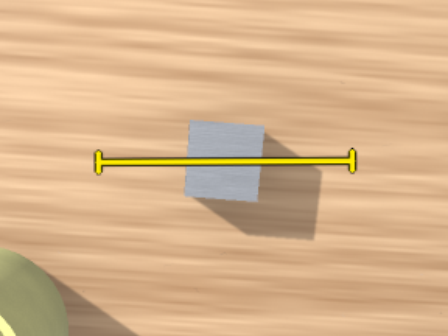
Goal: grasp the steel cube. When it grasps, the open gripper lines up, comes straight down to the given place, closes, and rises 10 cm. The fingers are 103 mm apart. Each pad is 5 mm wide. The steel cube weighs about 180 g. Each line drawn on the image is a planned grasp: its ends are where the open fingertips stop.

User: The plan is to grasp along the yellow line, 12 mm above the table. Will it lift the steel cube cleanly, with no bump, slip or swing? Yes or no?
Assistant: Yes
